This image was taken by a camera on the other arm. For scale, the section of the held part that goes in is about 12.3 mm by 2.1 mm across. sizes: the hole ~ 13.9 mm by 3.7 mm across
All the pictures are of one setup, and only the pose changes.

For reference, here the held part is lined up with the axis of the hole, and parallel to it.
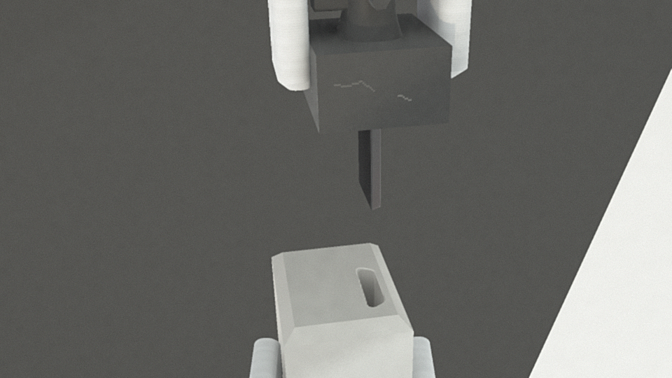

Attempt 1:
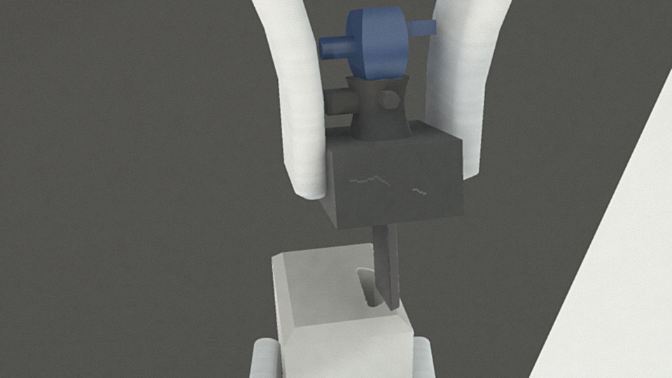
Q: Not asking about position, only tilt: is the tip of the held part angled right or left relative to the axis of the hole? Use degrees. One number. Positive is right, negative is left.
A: 3
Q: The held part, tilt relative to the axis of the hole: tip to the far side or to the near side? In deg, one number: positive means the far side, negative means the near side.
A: -12
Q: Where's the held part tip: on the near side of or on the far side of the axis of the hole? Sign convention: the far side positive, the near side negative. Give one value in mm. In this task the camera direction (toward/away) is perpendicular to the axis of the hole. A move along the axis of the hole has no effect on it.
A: -10.0
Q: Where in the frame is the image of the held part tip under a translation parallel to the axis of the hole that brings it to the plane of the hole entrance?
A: [387, 316]
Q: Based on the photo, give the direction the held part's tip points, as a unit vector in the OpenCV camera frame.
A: [0.07, 0.97, 0.24]

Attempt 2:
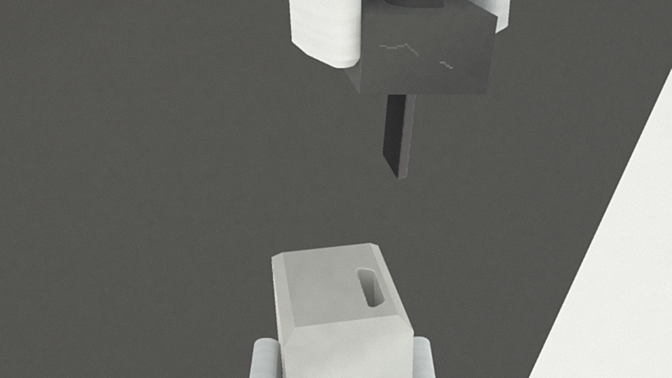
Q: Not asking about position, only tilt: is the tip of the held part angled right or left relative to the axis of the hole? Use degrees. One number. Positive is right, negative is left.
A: -5
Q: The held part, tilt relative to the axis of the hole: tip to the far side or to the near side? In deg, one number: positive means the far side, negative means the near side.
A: -1
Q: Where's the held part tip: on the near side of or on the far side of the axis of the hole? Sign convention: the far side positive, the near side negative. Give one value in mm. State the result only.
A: 3.3
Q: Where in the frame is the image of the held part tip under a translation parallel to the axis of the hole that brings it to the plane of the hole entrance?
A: [393, 277]
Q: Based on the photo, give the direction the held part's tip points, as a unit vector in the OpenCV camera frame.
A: [-0.05, 0.90, 0.43]

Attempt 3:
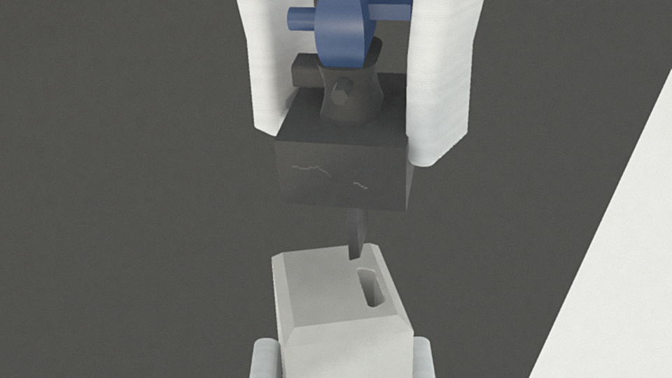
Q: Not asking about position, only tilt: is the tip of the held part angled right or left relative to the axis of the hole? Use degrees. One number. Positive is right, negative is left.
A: 1
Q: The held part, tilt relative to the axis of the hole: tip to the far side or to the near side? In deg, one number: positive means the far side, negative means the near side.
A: 10
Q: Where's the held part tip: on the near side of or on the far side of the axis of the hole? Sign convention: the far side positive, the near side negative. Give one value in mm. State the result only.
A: 1.8
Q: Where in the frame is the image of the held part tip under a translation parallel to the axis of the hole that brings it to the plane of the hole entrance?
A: [360, 280]
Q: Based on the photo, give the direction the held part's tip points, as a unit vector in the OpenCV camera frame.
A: [0.06, 0.80, 0.60]

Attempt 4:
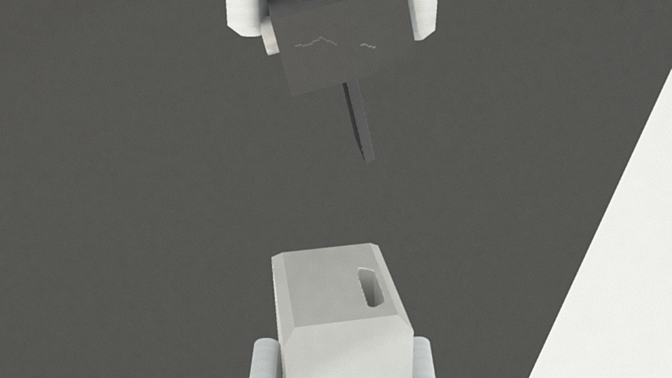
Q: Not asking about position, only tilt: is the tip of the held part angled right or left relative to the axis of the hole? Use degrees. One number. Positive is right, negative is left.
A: 11
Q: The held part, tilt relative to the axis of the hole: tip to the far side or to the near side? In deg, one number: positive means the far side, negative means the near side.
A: 2
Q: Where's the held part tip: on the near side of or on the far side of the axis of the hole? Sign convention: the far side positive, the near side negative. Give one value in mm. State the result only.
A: 4.7
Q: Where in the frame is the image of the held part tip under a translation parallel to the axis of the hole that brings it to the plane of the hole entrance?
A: [366, 273]
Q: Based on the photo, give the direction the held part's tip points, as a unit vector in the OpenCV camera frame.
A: [0.22, 0.86, 0.46]

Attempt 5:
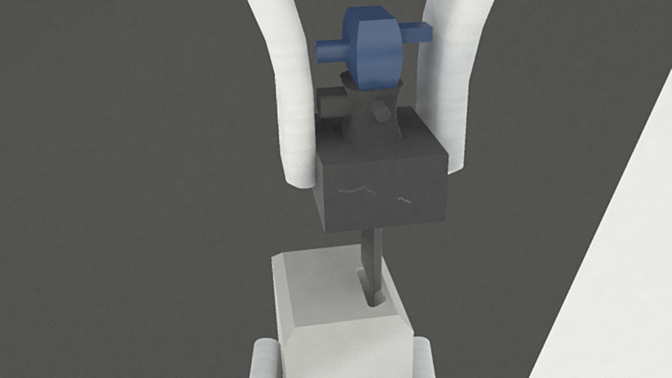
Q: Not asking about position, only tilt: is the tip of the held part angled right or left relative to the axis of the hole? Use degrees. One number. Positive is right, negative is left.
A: 0
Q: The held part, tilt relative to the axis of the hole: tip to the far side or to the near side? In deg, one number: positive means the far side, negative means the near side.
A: 0
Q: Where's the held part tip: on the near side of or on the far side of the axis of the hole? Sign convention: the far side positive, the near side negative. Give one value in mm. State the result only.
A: -0.3
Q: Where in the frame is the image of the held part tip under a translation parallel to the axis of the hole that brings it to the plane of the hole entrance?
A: [371, 286]
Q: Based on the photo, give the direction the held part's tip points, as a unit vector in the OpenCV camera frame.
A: [0.03, 0.90, 0.44]

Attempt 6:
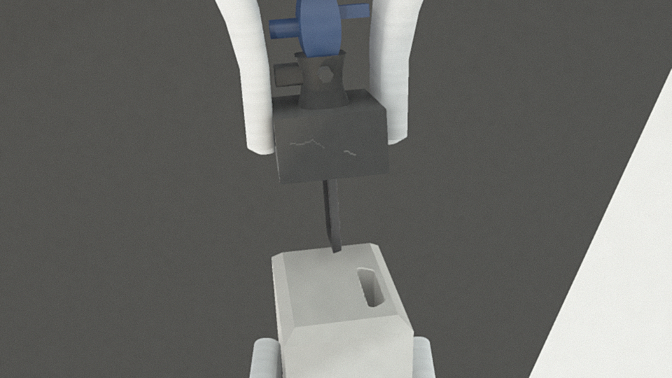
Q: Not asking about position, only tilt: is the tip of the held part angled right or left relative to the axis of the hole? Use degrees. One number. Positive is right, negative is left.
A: 2
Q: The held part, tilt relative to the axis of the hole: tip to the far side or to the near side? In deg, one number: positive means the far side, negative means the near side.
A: -8
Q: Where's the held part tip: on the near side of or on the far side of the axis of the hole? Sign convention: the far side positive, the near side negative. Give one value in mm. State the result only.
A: 12.8
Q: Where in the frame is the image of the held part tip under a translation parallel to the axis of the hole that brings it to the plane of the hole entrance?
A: [334, 253]
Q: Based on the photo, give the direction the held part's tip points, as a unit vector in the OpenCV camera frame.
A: [0.07, 0.95, 0.31]

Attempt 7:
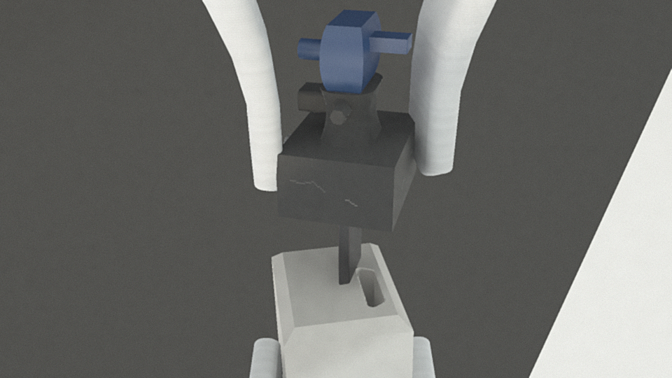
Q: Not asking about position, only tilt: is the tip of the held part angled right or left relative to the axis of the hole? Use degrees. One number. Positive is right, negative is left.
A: -1
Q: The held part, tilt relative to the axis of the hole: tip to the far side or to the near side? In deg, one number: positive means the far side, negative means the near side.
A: 2
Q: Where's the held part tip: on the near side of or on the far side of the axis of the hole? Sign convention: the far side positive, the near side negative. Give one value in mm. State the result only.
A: 4.4
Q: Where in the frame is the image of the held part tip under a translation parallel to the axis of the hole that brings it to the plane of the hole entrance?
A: [351, 274]
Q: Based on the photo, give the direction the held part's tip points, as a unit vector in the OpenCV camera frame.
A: [0.01, 0.88, 0.47]
